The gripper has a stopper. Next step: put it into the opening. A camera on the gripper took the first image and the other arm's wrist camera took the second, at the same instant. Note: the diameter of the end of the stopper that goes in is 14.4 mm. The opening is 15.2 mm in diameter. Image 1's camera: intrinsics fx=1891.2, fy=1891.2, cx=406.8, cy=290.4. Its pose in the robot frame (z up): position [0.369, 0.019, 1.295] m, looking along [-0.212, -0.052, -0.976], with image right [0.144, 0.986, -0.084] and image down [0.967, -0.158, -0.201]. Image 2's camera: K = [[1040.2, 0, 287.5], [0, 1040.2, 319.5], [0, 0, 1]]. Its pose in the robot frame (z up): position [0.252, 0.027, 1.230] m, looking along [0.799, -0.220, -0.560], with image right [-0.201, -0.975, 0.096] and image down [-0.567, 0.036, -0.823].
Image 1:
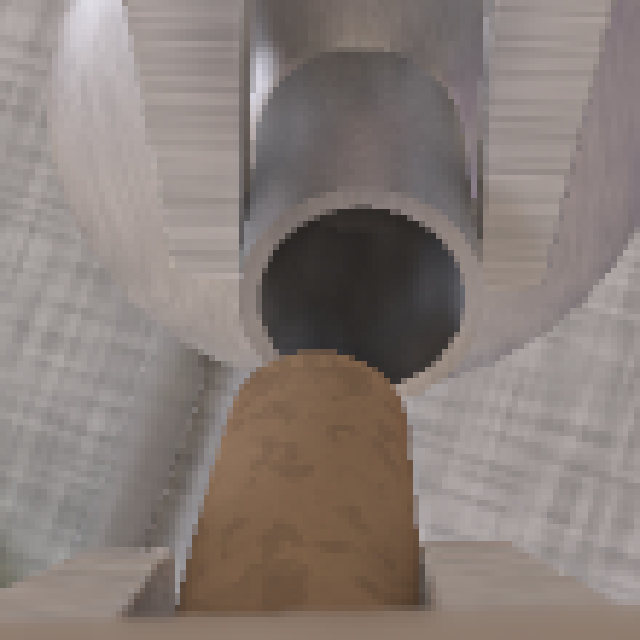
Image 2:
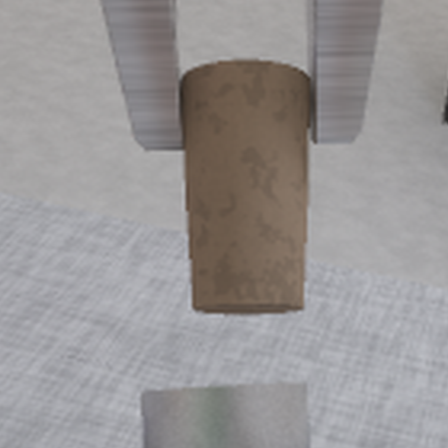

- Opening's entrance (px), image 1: (361, 300)
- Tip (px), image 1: (318, 429)
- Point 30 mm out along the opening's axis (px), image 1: (365, 540)
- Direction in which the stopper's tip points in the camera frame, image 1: [0.01, -0.47, 0.88]
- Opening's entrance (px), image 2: (224, 387)
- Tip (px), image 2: (248, 309)
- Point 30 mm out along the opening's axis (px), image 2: (210, 119)
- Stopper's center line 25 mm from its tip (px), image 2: (245, 97)
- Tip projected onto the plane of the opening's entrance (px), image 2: (252, 387)
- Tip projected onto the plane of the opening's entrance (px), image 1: (320, 365)
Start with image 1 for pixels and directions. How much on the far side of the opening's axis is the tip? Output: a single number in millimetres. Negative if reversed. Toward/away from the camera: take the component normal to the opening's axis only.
5.5
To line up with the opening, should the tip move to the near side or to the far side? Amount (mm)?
Near side, 5.5 mm
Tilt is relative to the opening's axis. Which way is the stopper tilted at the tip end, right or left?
Right
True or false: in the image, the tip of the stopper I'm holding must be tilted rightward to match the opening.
False
